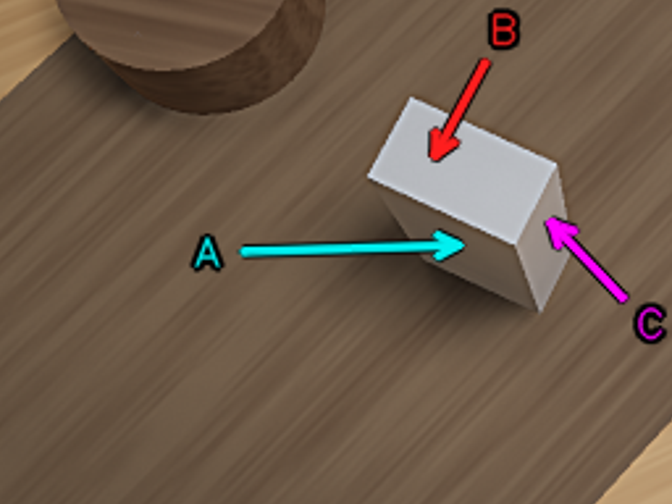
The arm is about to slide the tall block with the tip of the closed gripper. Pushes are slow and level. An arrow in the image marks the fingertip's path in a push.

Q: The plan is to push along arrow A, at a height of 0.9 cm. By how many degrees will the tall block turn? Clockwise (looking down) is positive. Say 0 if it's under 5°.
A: 0
